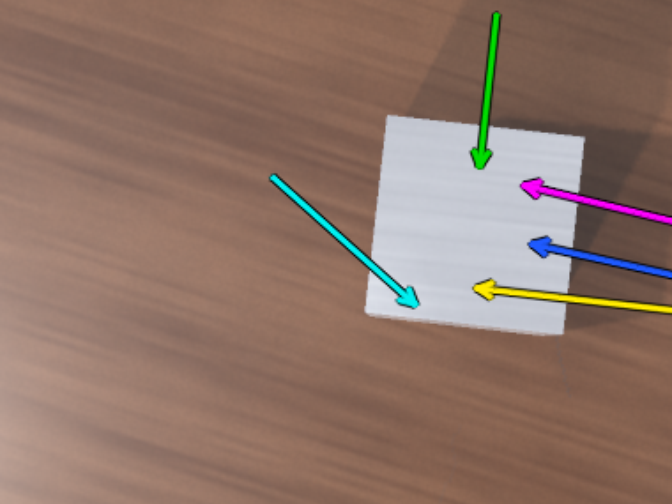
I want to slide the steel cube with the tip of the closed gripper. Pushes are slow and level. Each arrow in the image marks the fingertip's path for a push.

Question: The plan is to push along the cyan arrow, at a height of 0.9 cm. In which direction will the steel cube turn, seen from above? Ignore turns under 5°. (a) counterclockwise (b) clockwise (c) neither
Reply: a
